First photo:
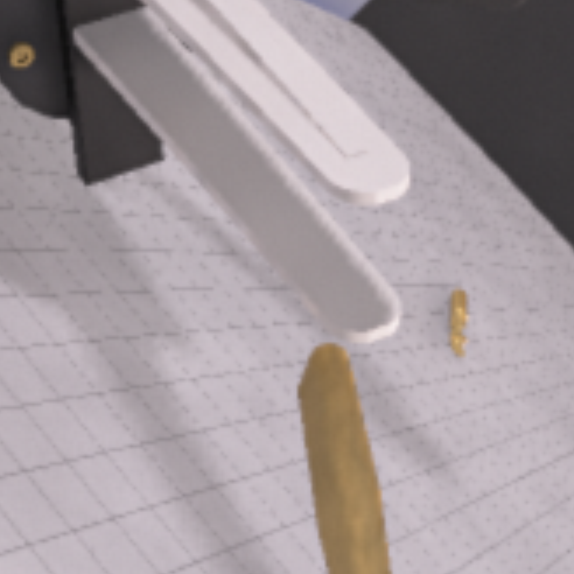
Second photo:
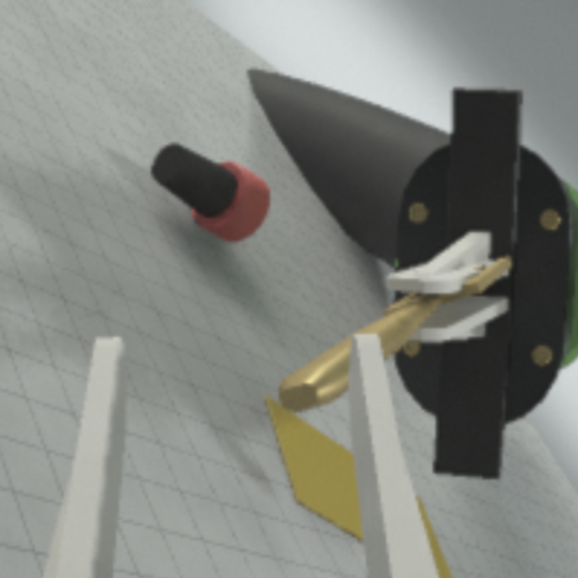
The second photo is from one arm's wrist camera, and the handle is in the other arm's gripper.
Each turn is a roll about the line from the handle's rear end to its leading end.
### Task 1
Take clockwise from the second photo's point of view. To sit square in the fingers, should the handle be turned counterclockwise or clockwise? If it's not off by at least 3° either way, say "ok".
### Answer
clockwise

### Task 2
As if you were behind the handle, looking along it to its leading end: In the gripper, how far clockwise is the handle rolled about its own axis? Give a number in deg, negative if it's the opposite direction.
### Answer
21
